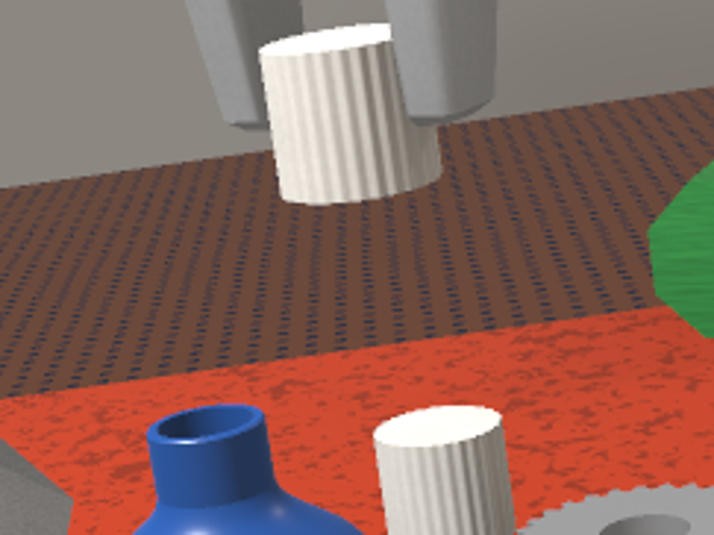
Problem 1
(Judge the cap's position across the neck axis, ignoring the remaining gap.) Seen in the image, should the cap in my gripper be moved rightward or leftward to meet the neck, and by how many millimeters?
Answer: Leftward, 25.0 mm
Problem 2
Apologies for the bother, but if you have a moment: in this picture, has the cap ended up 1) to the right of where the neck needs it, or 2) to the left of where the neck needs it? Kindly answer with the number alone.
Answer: 1
